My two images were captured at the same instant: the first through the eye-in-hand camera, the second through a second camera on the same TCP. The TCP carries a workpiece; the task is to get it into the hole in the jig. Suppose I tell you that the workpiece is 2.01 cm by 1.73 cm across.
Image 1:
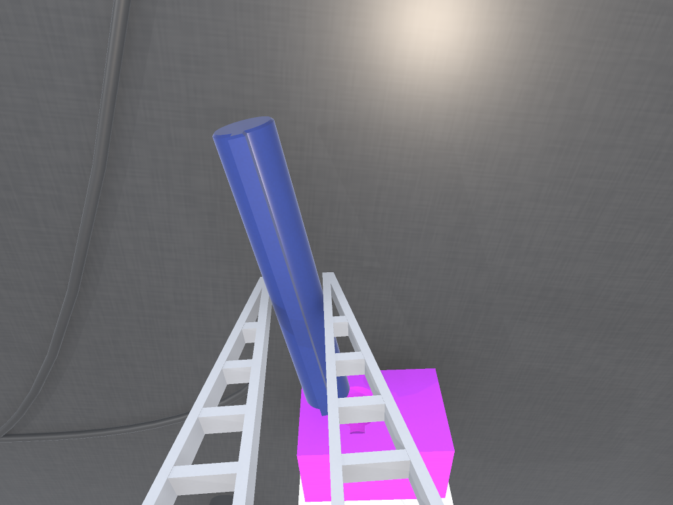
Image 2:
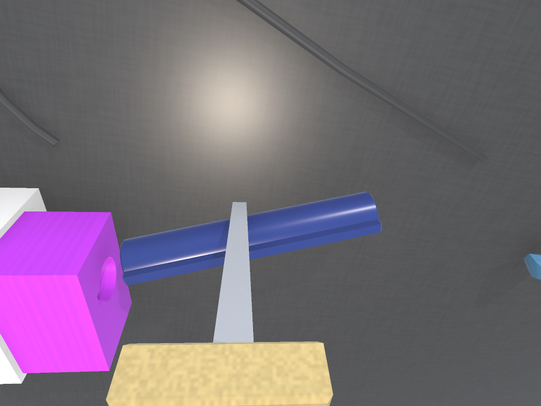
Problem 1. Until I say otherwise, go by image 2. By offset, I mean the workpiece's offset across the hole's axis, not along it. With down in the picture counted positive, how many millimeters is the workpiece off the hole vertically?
-7 mm
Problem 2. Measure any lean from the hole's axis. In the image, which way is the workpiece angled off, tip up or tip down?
Tip down
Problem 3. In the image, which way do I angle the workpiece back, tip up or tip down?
Tip up
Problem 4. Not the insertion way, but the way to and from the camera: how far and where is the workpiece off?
8 mm too close to the camera
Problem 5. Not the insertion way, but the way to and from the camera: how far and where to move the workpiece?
8 mm farther from the camera
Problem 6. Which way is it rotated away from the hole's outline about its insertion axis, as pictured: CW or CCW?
CCW
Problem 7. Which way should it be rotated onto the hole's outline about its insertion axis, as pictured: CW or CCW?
CW
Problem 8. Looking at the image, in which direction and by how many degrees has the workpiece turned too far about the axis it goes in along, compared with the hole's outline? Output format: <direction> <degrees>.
counterclockwise 3
